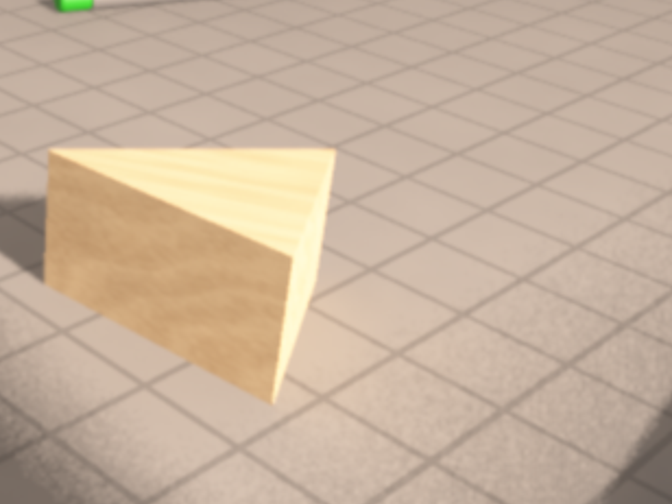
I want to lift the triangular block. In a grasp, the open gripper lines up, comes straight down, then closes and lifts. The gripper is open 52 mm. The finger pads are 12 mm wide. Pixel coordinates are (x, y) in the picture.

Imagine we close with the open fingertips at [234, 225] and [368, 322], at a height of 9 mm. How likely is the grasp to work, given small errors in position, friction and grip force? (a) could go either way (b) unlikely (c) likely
a
